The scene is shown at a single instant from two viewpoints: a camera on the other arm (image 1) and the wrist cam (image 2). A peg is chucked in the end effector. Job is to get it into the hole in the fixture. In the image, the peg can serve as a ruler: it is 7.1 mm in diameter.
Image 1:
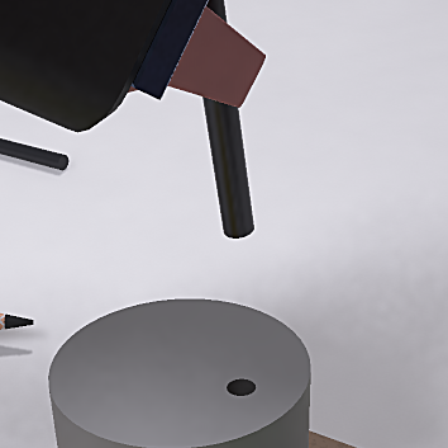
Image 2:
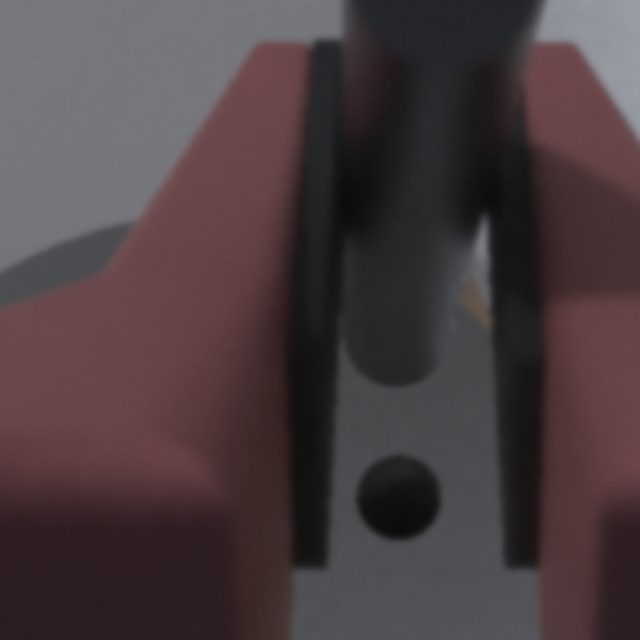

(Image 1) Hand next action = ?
Tilt the peg's upper end 6° to the right and 6° away from the viewer, pivoting on its tip. Then push it straight in.
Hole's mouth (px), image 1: [241, 387]
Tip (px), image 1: [238, 229]
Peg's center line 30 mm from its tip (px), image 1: [221, 110]
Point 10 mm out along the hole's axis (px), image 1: [240, 354]
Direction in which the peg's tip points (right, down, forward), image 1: [0.21, 0.71, 0.68]
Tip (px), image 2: [396, 333]
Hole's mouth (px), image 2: [399, 497]
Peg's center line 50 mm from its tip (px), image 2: [422, 142]
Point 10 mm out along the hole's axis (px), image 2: [398, 467]
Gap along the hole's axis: 44 mm
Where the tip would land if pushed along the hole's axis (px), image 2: [400, 497]
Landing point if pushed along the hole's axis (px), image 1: [241, 387]
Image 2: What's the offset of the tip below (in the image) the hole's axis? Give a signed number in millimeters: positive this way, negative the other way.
0
